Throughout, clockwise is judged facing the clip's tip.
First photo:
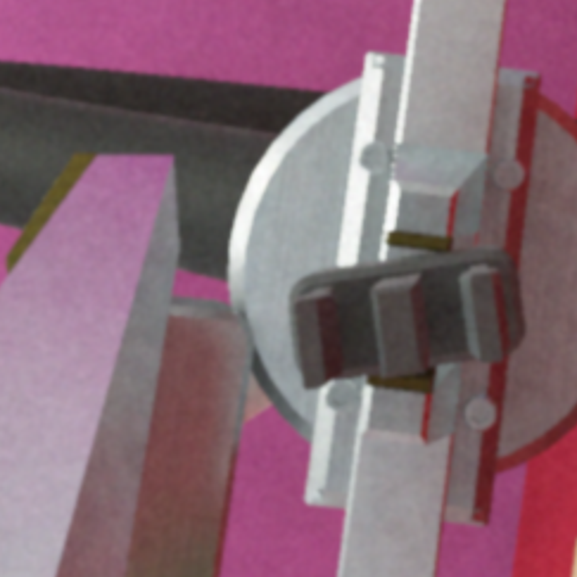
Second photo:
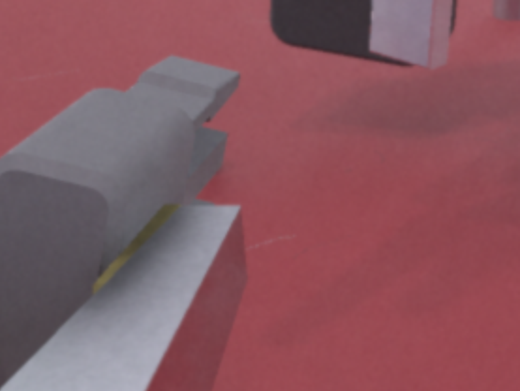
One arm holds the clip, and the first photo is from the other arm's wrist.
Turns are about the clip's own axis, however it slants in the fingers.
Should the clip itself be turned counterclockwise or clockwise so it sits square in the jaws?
clockwise

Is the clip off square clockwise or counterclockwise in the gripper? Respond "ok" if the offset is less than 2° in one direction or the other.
counterclockwise
